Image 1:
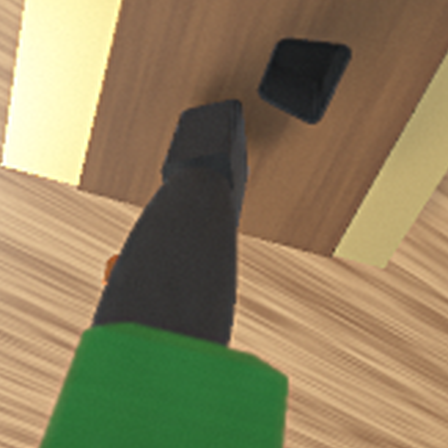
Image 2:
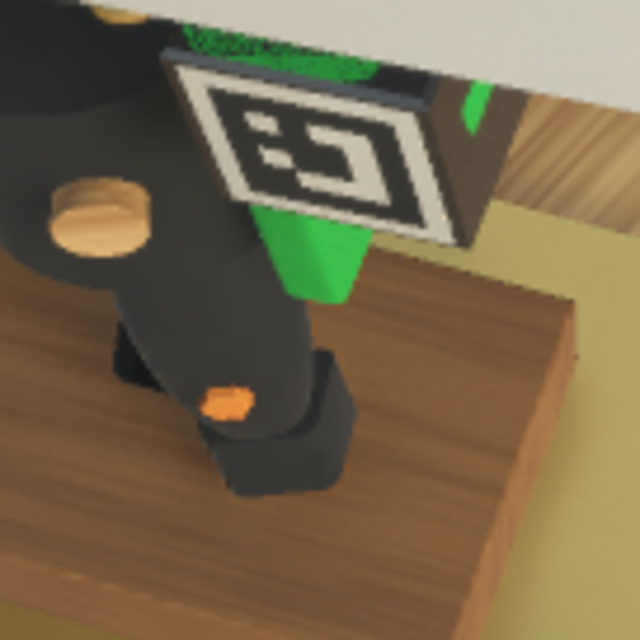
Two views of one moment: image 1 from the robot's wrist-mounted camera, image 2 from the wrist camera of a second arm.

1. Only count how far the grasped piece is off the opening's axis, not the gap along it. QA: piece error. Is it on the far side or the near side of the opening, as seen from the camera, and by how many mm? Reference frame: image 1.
Far side, 12 mm
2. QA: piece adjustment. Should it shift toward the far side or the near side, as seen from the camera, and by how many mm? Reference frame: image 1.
Near side, 12 mm
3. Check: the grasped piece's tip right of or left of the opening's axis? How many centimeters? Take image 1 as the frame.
Left, 0.9 cm
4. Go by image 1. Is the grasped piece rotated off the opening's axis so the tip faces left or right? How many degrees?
Left, 1 degree
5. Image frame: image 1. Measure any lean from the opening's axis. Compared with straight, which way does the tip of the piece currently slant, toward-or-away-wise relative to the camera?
Away from the camera
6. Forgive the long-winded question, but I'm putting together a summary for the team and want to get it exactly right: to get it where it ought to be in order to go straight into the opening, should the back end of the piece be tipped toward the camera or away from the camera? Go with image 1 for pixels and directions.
Away
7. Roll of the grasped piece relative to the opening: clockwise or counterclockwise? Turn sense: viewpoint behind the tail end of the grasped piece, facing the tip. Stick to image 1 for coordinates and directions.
Counterclockwise
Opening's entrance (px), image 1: x=301, y=78
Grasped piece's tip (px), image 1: x=215, y=137
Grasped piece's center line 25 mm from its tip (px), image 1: x=174, y=289
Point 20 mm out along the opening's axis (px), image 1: x=283, y=201
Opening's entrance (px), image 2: x=183, y=349
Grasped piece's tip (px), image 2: x=286, y=454
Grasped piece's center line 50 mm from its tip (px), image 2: x=143, y=158
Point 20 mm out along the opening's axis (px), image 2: x=151, y=244
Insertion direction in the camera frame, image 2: [-0.03, 0.48, 0.88]
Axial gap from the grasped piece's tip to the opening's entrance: 0.1 cm
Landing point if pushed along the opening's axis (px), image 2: x=287, y=460
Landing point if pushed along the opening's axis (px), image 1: x=217, y=130
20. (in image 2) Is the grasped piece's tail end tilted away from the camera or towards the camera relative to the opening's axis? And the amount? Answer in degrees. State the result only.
Away, 4 degrees
